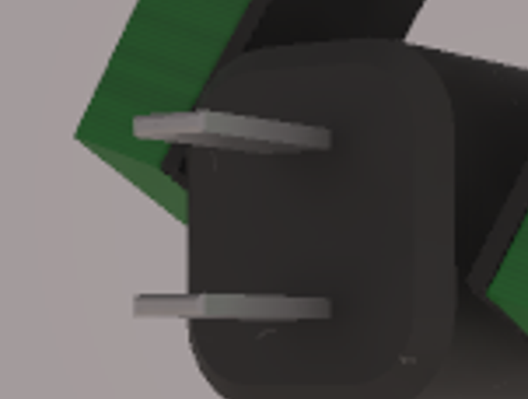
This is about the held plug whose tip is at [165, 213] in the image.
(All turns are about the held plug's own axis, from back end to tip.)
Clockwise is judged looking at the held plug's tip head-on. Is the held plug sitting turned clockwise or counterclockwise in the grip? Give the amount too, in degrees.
Counterclockwise, 19°

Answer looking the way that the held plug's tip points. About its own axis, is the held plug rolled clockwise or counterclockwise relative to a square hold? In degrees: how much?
Clockwise, 19°

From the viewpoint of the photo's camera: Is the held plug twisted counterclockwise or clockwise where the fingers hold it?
Counterclockwise
